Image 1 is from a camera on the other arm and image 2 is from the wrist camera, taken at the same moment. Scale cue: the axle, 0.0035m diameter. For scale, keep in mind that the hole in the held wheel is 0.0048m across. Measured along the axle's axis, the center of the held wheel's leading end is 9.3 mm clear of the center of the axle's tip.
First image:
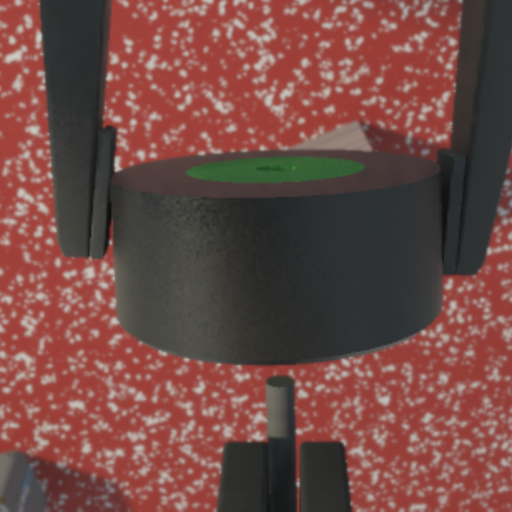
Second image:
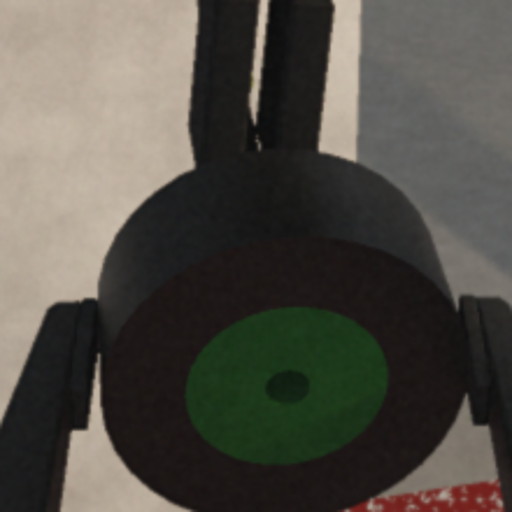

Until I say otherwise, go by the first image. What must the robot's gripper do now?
Move the held wheel 0.5 mm closer to the camera. Then push it straight on.
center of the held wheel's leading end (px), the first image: (279, 304)
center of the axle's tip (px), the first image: (280, 381)
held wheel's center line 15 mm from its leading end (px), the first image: (276, 181)
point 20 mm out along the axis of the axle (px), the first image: (276, 218)
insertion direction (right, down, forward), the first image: [0.02, 1.00, 0.08]
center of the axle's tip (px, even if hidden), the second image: (261, 236)
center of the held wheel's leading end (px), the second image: (268, 288)
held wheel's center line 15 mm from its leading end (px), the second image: (285, 377)
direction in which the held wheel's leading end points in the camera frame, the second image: [-0.12, -0.46, 0.88]
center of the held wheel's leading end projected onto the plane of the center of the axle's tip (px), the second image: (259, 239)
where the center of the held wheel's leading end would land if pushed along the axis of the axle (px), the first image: (281, 379)
